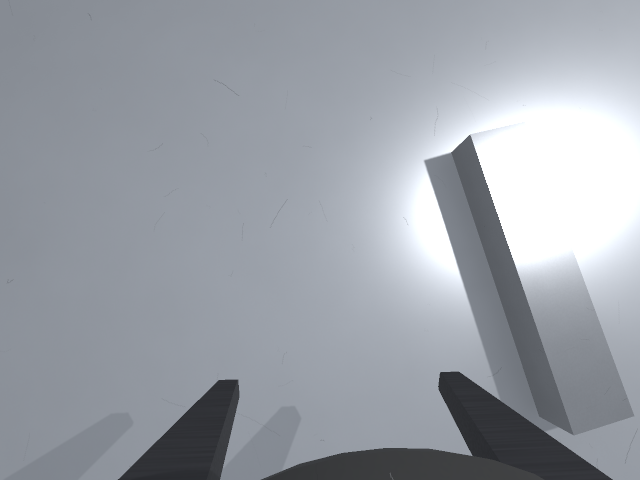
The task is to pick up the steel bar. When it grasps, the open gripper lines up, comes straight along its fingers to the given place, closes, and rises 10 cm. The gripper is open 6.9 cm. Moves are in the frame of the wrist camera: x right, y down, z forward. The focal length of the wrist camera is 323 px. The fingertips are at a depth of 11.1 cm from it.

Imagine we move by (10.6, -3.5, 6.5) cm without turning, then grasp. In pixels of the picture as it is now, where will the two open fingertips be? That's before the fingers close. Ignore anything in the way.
(464, 266) and (588, 264)

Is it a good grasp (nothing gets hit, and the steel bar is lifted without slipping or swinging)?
Yes.

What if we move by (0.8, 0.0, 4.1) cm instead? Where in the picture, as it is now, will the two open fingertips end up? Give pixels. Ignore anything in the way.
(279, 346) and (425, 342)

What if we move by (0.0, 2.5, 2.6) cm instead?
(254, 418) and (416, 412)

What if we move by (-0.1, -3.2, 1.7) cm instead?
(247, 285) and (421, 281)
